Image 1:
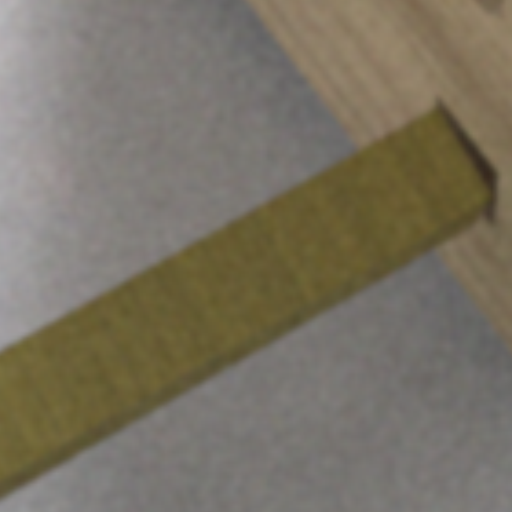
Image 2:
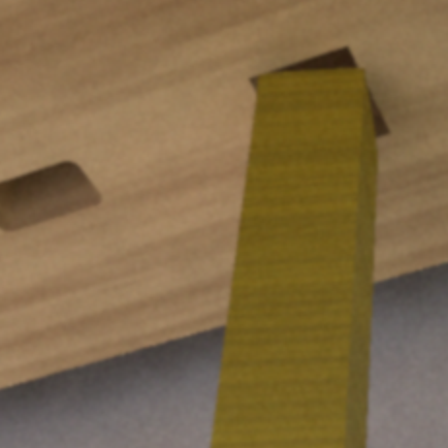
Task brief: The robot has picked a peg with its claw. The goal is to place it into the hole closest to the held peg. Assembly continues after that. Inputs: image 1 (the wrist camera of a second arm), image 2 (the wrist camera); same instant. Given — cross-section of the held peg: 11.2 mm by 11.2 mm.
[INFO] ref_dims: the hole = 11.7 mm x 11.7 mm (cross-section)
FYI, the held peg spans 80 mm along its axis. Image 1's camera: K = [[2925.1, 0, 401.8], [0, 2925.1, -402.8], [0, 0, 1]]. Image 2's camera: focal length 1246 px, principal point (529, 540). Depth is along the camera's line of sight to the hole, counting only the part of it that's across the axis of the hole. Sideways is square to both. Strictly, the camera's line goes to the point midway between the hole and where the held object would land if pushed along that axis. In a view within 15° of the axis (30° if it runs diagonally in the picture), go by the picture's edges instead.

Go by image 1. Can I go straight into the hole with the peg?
Not yet. Turn the peg 16° counterclockwise, as seen from its tail end. Then guide it straight in.
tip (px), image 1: (454, 167)
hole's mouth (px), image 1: (465, 161)
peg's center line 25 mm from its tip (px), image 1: (254, 281)
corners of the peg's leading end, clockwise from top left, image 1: (436, 106), (492, 197), (473, 226), (419, 138)
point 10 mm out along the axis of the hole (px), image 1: (387, 206)
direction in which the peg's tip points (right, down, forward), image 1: [0.84, -0.40, 0.36]
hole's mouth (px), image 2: (321, 106)
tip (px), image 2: (320, 115)
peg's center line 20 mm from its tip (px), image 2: (310, 240)
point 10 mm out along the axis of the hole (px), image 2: (317, 164)
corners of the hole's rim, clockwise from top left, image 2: (247, 78), (347, 45), (391, 133), (296, 163)
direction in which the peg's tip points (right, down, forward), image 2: [-0.04, -0.82, 0.57]
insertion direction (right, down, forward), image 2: [-0.05, -0.81, 0.58]
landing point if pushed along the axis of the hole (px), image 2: (321, 108)
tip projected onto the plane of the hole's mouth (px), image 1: (464, 161)
